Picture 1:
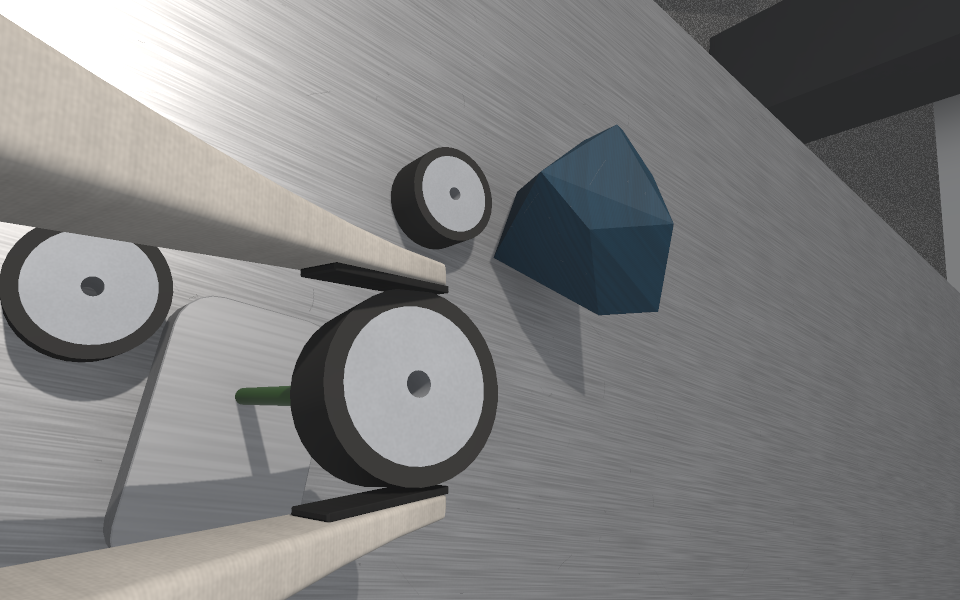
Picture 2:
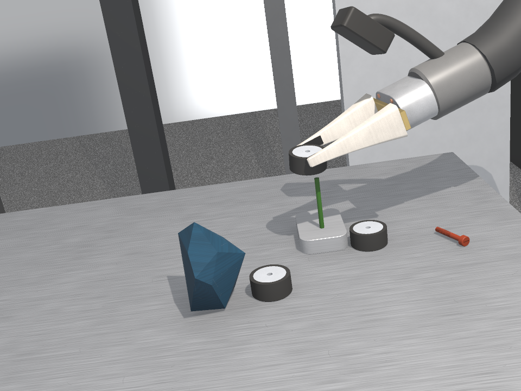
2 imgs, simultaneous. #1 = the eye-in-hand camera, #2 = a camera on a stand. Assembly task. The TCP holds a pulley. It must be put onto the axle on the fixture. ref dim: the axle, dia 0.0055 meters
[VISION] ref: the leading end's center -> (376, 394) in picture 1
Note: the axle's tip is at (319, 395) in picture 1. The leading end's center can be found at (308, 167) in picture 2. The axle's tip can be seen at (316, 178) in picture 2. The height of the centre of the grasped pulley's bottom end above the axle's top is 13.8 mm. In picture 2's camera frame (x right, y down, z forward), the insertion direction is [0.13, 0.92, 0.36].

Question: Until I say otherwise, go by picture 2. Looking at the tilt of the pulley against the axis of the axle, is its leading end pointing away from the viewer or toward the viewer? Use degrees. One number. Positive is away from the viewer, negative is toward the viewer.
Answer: 5

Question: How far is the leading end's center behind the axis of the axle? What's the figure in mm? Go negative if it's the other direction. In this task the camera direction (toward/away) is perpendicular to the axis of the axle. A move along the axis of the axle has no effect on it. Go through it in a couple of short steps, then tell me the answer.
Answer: Picture 2: leading end at (308, 167), axle at (316, 178)
Picture 1: leading end at (376, 394), axle at (319, 395)
Let g be the gap along the axis, d the offset away from picture 2's camera, and s the offset to the right in picture 2
s ≈ -8.0 mm
In picture 2 it looks 12.2 mm out along the axis: 0.94 g + 0.34 d = 12.2
In picture 1 it looks 0.0 mm across the axis (down is positive): 0.96 d - 0.26 s = 0.0
Solving: g = 13.8 mm, d = -2.2 mm
So: -2.2

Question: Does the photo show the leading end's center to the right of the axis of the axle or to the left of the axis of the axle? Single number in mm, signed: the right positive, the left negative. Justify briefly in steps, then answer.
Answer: Leading end at (308, 167), axle at (316, 178)
Gap along the axis ≈ 13.8 mm
Pushed straight on, it lands at (309, 179)
Its miss has a component of 7.2 px to the left
Scale that way ≈ 0.9 px/mm
Offset = 7.2 / 0.9 = 8.0 mm
So: -8.0

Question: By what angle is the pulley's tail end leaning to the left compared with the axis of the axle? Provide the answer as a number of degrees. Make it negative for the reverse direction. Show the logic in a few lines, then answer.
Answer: Leading end at (308, 167)
20 mm back along its center line: (307, 151)
If it were straight, that would be at (306, 150)
The difference has a component of 1.3 px to the right
At about 0.92 px/mm, that's 1.3 / 0.92 = 1.4 mm
Its tail end leans asin(1.4 / 20) = 4° that way, so its leading end points to the left
So: -4
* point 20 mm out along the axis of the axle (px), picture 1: (356, 395)
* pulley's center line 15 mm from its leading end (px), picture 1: (407, 386)
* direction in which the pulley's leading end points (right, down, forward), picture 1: [-0.58, 0.24, 0.78]
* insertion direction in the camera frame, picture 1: [-0.62, 0.13, 0.78]
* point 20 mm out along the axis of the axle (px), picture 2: (314, 161)
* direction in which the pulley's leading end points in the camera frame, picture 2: [0.07, 0.89, 0.45]
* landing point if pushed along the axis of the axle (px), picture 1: (350, 395)
